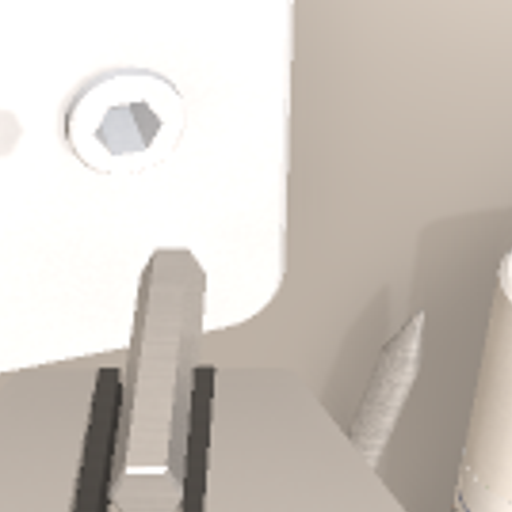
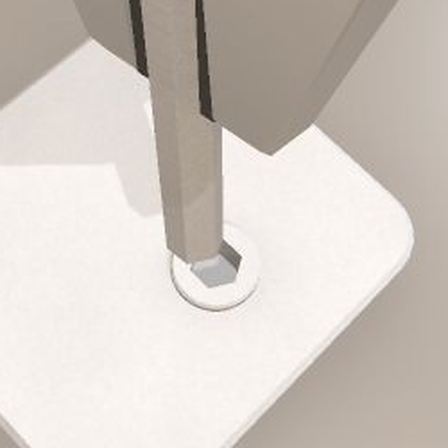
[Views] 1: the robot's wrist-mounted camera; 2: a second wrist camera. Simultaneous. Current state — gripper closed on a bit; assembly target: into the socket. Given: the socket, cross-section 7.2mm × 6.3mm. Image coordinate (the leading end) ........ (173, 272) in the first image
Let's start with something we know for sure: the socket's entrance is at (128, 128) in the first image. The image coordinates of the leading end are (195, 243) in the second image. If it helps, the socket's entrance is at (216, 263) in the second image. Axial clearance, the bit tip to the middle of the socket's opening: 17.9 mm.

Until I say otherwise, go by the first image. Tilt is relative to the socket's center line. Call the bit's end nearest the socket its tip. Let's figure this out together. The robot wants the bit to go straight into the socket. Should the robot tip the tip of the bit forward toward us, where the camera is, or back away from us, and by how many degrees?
Forward toward us, 17 degrees.

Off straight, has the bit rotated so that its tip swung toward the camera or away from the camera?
Away from the camera

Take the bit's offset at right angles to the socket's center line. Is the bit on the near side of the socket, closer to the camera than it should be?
No

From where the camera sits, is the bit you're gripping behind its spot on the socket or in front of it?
Behind
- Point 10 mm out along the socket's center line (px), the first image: (153, 189)
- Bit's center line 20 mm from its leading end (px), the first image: (160, 385)
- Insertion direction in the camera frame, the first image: [-0.31, -0.71, 0.63]
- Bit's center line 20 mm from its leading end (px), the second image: (187, 105)
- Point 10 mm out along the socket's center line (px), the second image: (219, 241)
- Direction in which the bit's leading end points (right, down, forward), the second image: [0.00, 0.64, 0.76]
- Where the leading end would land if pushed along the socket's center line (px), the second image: (193, 283)
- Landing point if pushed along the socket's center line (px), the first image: (128, 161)

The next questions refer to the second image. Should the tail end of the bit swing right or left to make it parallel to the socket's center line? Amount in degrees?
3° right

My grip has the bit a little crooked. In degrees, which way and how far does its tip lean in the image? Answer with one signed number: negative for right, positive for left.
-3°
